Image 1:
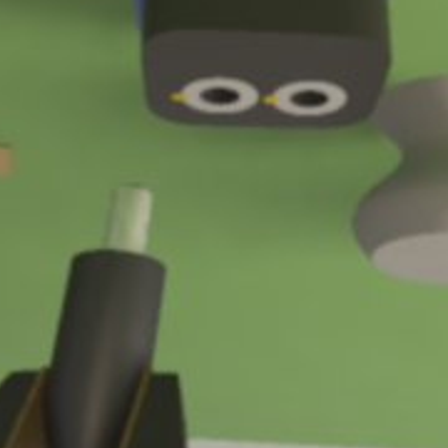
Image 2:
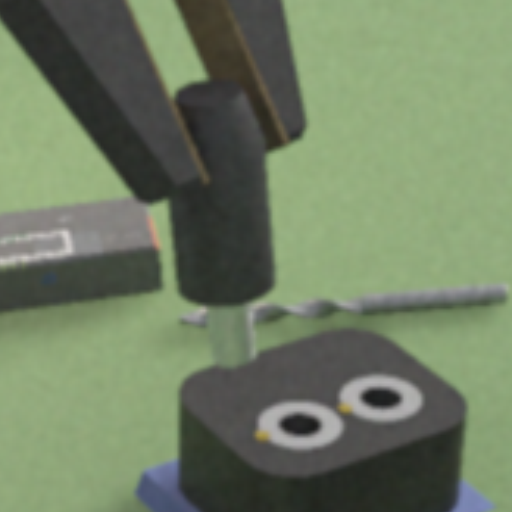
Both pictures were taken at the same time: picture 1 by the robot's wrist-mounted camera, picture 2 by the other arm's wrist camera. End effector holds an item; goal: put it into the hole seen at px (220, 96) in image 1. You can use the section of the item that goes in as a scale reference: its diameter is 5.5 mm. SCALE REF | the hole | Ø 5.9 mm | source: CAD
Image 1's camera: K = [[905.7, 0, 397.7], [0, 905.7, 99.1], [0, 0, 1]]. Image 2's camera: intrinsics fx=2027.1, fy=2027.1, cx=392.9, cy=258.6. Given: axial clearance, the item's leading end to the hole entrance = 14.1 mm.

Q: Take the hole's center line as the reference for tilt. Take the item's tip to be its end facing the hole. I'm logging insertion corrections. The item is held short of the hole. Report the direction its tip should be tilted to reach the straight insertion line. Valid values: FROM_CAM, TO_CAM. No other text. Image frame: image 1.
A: TO_CAM
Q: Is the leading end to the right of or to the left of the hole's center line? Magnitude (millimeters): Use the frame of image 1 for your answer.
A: 11 mm left
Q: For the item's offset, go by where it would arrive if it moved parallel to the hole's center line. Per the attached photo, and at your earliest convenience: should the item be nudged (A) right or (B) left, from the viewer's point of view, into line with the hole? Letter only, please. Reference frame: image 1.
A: A
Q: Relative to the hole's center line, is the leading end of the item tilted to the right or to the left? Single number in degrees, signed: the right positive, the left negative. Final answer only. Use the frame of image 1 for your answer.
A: 5.0
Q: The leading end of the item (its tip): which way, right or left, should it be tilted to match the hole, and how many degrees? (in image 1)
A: Left, 5.0°
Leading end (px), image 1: (132, 189)
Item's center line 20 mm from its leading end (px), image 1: (107, 334)
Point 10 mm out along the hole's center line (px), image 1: (218, 159)
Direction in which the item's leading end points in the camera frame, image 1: [0.01, -0.86, 0.51]
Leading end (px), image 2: (234, 360)
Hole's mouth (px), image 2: (300, 425)
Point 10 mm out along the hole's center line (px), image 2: (303, 359)
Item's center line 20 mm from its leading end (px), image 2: (220, 217)
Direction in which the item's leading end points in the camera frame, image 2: [0.05, 0.88, 0.47]
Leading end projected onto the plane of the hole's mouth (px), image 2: (231, 455)
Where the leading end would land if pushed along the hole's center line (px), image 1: (139, 98)
